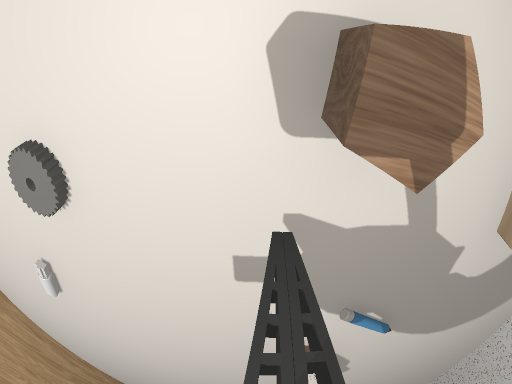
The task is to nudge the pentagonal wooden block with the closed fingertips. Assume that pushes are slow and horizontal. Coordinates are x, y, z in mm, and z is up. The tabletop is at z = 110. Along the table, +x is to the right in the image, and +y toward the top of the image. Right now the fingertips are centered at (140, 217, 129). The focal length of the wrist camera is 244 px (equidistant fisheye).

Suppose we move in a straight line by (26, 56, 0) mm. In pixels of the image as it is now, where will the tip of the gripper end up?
(368, 107)

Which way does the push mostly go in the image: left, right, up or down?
up

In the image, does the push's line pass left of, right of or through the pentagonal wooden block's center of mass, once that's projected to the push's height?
Left of it

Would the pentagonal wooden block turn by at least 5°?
Yes
